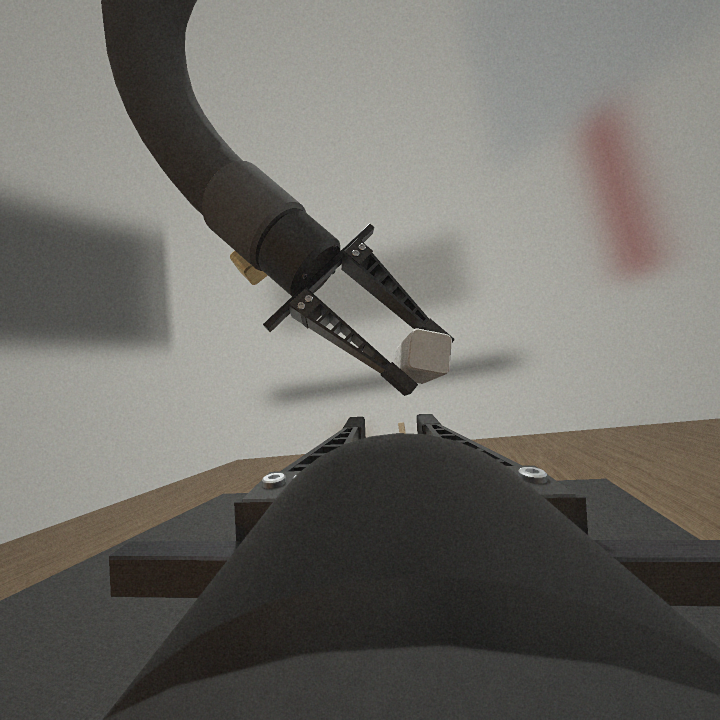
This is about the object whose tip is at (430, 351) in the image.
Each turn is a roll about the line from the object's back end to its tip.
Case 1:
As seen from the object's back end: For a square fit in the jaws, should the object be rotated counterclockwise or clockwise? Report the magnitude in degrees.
counterclockwise, 32 deg
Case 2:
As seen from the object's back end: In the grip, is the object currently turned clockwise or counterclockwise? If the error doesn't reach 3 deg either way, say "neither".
clockwise
